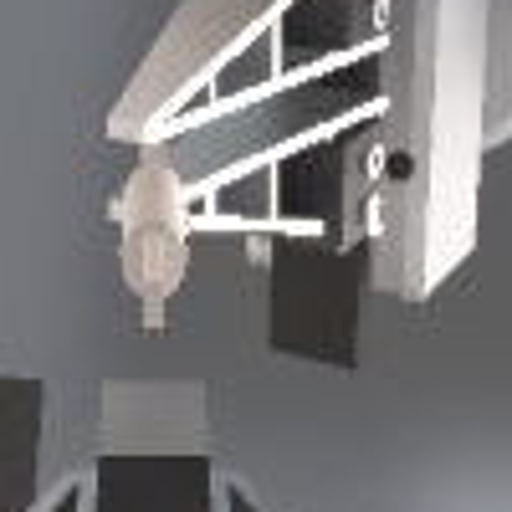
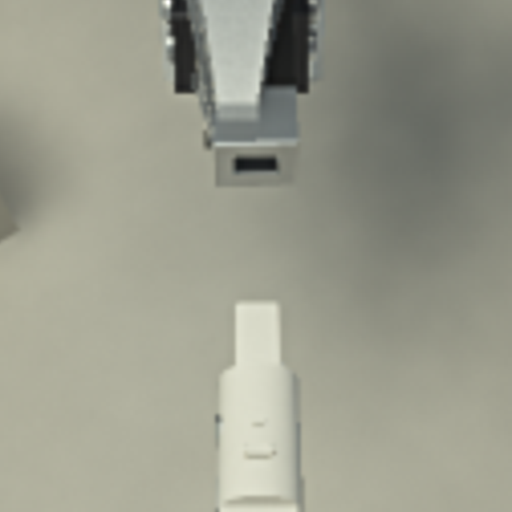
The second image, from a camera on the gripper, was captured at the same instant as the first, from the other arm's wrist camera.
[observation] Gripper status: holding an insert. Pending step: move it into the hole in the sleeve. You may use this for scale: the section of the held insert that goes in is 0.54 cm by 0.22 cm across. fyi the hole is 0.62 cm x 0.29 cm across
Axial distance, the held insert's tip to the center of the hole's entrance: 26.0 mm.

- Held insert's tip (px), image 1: x=153, y=304
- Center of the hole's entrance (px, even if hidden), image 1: x=153, y=440
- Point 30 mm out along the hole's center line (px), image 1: x=153, y=287
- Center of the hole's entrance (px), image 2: x=256, y=166
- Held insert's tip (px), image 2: x=257, y=308
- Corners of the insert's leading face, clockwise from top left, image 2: x=235, y=303, x=279, y=302, x=279, y=314, x=235, y=314
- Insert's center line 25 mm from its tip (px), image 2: x=259, y=484
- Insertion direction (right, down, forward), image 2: [-0.02, -0.72, 0.69]
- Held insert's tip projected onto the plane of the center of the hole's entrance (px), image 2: x=256, y=166
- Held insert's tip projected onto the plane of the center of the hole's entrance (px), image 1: x=153, y=440

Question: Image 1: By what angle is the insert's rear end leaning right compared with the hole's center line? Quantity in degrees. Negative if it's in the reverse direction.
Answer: 0.0

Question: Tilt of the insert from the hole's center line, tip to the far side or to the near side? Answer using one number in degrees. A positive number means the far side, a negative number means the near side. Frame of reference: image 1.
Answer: 0.0

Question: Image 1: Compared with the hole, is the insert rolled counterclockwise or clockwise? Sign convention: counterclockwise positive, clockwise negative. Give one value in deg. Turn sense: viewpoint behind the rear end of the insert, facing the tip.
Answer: 0.0

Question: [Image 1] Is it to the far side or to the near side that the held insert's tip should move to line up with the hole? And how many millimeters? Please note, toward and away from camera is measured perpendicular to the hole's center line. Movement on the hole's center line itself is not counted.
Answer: 0 mm

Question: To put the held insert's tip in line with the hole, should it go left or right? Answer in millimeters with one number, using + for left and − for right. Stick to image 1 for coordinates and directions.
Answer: 0
